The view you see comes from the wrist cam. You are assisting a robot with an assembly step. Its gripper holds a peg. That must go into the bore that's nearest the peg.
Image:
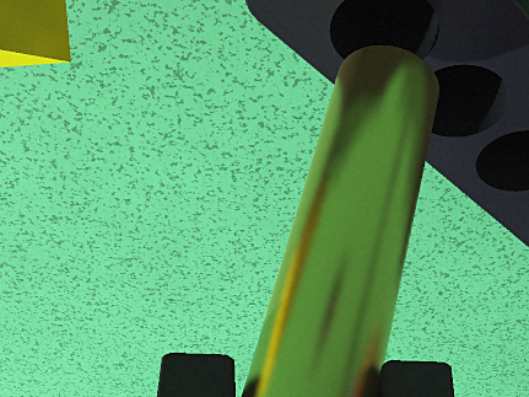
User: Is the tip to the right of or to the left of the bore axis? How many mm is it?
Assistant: Right, 0.5 mm

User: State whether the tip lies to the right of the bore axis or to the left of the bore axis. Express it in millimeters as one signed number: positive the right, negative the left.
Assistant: 0.5

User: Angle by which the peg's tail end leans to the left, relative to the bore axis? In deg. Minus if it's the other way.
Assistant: 11

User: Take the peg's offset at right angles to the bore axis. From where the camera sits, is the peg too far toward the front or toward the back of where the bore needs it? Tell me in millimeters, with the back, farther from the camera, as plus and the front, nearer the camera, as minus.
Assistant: +4.0 mm

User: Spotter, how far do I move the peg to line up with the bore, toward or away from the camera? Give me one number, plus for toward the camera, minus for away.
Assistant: +4.0 mm
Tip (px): (387, 86)
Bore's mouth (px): (384, 31)
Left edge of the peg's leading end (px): (337, 81)
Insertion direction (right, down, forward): [0.02, -0.85, 0.53]
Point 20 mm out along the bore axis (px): (385, 121)
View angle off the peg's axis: 44°
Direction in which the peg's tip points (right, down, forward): [0.20, -0.83, 0.52]
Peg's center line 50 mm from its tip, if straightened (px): (392, 358)
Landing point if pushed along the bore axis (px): (387, 50)
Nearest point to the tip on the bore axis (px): (384, 67)
